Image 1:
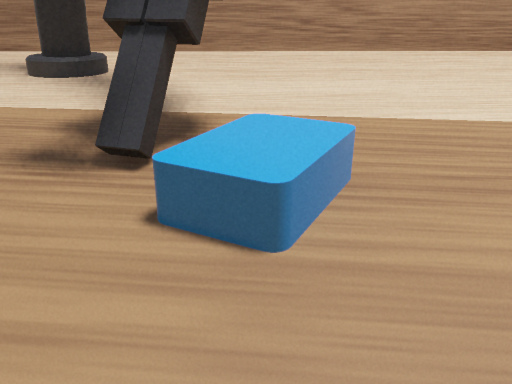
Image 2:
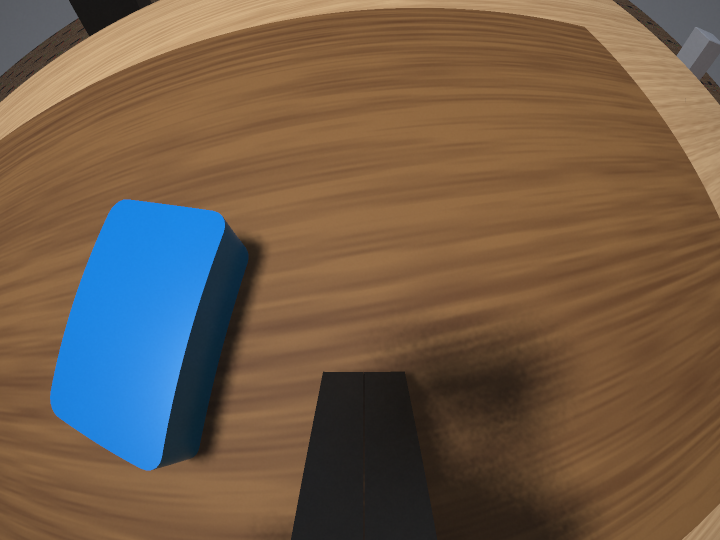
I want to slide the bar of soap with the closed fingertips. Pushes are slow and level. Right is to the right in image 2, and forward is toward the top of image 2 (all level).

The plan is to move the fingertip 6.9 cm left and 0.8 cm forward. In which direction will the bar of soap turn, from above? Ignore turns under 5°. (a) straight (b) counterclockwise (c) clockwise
c

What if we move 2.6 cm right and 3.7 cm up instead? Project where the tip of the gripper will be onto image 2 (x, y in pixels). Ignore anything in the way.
(490, 381)

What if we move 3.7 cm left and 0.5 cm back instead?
(246, 400)

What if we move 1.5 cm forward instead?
(363, 340)
